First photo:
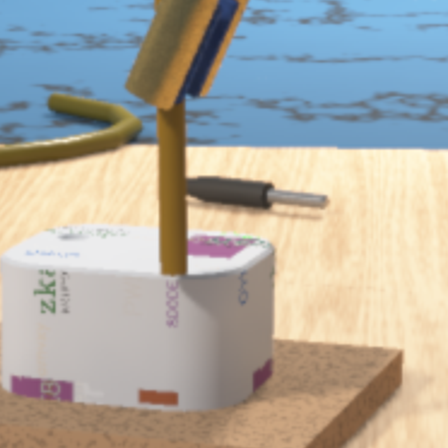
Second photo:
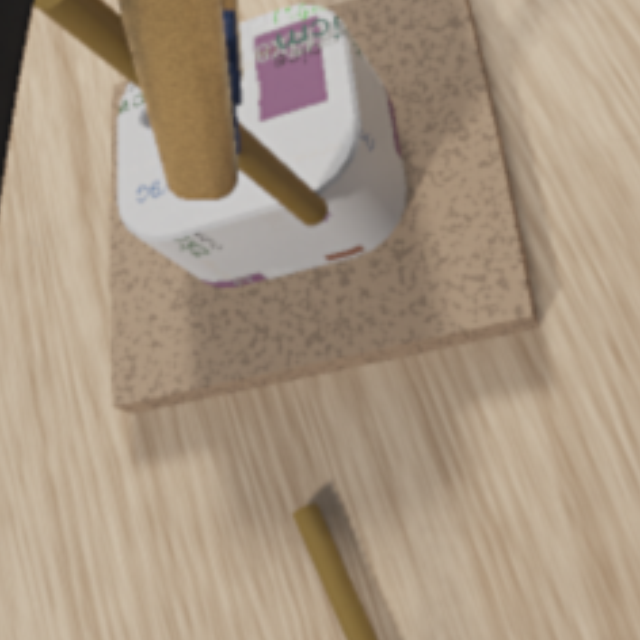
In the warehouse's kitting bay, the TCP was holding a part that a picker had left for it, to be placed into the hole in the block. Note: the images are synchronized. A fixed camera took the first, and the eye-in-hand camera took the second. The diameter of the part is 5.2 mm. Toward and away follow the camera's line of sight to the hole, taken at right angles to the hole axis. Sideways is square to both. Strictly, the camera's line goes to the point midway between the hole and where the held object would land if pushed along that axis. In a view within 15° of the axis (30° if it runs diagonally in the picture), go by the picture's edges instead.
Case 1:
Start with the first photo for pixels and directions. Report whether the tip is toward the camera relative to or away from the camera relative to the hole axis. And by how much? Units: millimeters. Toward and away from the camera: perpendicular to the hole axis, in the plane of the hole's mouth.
toward, 38.7 mm
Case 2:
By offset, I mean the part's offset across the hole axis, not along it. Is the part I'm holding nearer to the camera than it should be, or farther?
It's nearer than it should be.
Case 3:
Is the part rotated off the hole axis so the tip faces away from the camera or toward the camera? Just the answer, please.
away
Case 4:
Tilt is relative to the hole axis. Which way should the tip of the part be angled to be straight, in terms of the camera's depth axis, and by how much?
Toward the camera, 2°
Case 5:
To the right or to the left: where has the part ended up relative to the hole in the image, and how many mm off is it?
To the right, 18.9 mm
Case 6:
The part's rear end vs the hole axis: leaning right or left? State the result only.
left
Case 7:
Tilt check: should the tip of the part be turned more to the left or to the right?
left
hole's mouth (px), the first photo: (73, 236)
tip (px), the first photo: (174, 272)
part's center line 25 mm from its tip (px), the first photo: (171, 136)
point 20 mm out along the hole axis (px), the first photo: (73, 135)
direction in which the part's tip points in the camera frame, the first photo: [0.04, 0.95, 0.31]
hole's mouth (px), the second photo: (152, 115)
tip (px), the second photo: (313, 211)
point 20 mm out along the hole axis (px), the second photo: (92, 61)
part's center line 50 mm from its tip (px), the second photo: (140, 62)
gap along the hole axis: 1.2 mm
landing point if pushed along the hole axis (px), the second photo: (316, 214)
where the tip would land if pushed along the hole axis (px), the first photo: (174, 279)
